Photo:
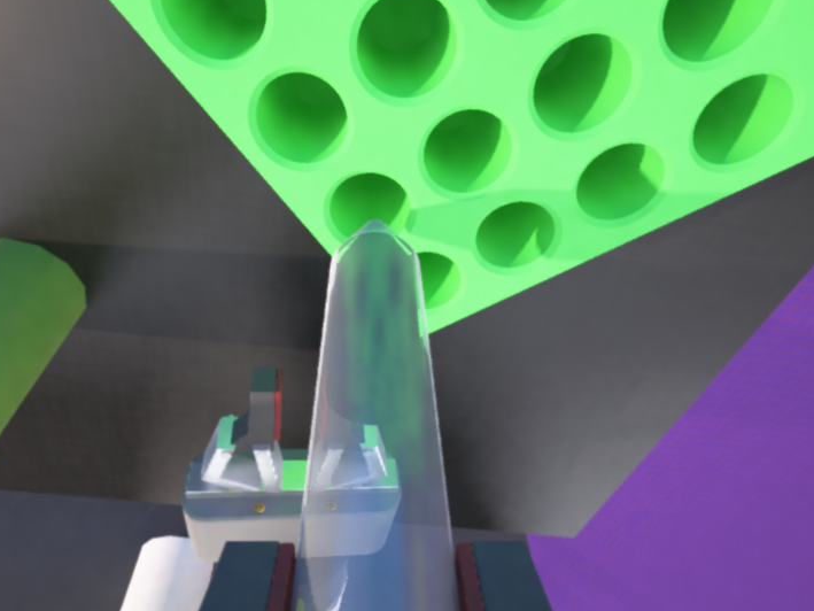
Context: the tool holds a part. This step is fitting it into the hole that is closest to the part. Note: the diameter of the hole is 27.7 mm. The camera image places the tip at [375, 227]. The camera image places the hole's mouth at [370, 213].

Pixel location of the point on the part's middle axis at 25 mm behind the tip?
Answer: [375, 272]
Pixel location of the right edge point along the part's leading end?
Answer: [385, 227]
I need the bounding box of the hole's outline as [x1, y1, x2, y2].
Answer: [328, 175, 410, 247]
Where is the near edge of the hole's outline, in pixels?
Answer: [370, 175]
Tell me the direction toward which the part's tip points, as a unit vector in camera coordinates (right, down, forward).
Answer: [0.00, -0.63, 0.78]
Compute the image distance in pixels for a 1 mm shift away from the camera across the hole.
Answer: 2.6
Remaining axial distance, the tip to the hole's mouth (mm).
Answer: 4.3 mm
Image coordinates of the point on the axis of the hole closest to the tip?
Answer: [369, 219]
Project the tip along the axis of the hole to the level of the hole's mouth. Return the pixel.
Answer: [375, 221]
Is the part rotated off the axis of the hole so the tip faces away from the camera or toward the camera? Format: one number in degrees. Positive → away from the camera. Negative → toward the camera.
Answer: 0
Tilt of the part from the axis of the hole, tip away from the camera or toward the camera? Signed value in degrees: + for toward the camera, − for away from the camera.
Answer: 0
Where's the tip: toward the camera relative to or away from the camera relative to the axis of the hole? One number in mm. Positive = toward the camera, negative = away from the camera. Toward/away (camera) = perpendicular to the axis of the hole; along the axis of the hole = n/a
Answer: -3.1
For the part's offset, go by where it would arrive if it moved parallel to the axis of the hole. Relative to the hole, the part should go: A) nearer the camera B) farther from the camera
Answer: A
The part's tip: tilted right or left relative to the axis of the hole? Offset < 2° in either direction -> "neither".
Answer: neither
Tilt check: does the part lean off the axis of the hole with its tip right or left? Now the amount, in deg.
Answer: 0°
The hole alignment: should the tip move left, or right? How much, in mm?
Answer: 1.8 mm left
